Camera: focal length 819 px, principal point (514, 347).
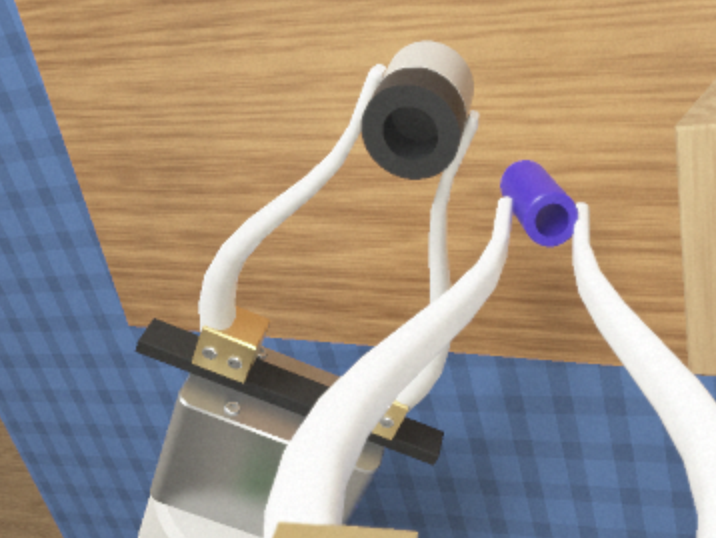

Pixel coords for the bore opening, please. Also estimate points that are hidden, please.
(410, 133)
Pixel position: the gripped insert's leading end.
(524, 184)
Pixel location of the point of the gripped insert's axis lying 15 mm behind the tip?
(538, 202)
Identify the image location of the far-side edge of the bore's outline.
(405, 158)
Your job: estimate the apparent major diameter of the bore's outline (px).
57
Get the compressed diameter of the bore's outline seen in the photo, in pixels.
51
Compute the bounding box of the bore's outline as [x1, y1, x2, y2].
[382, 106, 438, 159]
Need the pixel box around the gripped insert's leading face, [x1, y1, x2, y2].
[500, 160, 548, 208]
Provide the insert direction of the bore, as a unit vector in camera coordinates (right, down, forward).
[0.06, -0.61, 0.79]
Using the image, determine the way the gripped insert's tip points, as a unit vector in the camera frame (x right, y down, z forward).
[-0.19, -0.44, 0.88]
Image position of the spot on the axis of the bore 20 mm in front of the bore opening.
(395, 171)
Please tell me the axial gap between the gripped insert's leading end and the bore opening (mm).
4
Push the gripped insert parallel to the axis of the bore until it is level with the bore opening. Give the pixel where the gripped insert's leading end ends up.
(525, 176)
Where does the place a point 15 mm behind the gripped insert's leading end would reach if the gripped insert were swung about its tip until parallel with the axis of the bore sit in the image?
(520, 214)
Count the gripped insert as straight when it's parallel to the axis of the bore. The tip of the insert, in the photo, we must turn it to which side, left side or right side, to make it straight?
right
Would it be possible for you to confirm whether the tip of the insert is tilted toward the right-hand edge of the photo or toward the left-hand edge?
It is tilted toward the left-hand edge.
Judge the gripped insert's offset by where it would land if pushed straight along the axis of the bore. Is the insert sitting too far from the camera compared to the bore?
Yes
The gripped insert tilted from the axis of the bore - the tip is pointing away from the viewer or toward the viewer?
away
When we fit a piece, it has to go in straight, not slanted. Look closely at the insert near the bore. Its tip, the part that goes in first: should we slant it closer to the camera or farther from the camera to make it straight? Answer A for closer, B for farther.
A
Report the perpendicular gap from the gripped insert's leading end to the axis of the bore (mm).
29
